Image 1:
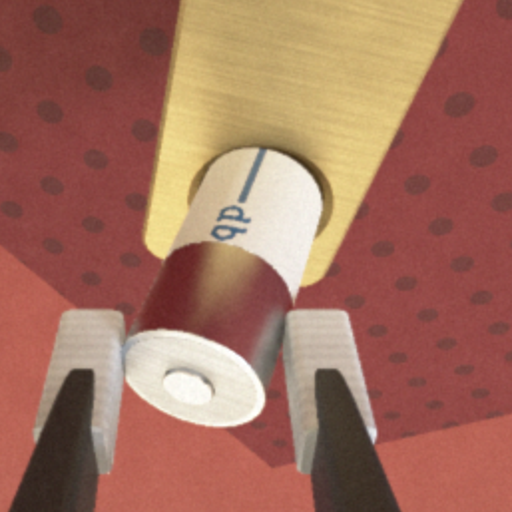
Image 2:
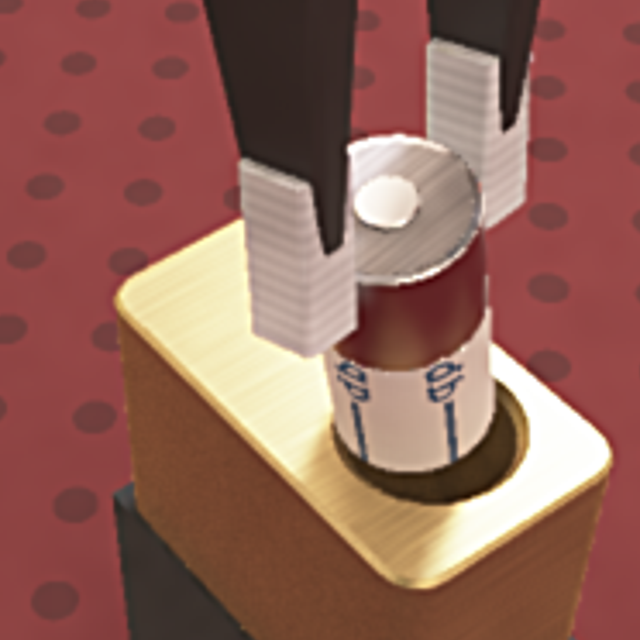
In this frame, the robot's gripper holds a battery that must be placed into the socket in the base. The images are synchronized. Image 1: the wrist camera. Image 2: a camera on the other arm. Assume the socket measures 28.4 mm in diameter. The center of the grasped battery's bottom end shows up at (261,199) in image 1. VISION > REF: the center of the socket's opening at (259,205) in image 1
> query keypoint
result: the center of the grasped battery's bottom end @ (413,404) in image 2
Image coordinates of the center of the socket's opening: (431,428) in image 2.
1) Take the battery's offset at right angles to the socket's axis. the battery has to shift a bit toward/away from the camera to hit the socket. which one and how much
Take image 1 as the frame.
away, 4.1 mm
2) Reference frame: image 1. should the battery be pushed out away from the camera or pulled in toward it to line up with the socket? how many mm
pushed out away from the camera, 4.1 mm
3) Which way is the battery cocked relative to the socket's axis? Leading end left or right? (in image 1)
Right
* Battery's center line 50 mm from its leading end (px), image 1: (189,383)
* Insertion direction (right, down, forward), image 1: [0.10, -0.77, 0.63]
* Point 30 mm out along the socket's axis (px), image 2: (445,295)
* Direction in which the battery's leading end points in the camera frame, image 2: [0.17, 0.50, 0.85]
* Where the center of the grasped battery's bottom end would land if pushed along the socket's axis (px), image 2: (412,414)
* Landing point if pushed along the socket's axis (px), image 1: (262,191)
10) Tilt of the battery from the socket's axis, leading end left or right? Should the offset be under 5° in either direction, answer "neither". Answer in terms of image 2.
Right
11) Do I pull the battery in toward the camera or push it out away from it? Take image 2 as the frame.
Pull it in toward the camera, 2.5 mm.
